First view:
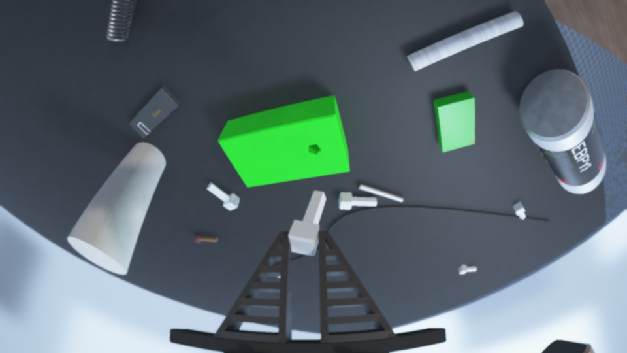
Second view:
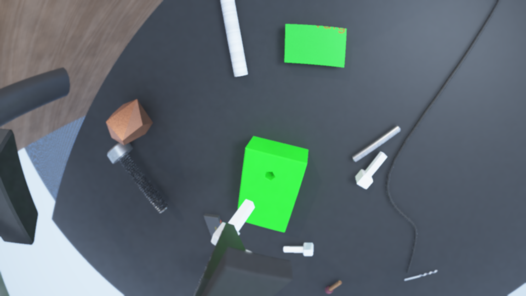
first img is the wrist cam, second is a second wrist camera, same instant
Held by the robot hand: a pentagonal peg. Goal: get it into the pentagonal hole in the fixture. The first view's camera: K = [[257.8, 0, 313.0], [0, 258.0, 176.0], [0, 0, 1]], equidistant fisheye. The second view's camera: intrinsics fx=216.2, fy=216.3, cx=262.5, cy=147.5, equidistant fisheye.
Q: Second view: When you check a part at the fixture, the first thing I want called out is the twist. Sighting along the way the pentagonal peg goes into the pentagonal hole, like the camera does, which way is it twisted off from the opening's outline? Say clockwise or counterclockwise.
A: clockwise
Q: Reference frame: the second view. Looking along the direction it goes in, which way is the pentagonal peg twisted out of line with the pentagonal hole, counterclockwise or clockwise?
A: It's twisted 13° clockwise out of line.
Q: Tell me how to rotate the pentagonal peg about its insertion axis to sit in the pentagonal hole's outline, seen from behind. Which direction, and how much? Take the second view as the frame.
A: Counterclockwise, 13 degrees
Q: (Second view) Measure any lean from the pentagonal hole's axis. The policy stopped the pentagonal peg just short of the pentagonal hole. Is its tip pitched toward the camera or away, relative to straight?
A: Its tip is pitched toward the camera.
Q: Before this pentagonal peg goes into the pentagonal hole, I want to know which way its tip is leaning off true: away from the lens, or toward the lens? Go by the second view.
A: Toward the lens
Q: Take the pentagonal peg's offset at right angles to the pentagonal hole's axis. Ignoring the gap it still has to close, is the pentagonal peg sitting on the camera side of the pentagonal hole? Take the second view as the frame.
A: Yes
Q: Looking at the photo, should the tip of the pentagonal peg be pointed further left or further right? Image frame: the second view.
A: It should be pointed further left.
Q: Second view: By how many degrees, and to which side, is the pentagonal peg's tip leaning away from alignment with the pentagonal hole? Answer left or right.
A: 10 degrees, right
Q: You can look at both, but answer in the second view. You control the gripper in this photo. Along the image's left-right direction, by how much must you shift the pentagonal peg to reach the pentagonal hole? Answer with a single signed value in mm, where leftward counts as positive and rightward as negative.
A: -5.6 mm
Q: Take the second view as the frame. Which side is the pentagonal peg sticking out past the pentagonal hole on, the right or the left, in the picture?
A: left
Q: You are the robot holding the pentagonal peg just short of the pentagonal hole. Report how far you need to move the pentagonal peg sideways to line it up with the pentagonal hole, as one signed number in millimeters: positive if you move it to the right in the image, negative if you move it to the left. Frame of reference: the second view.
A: +5.6 mm
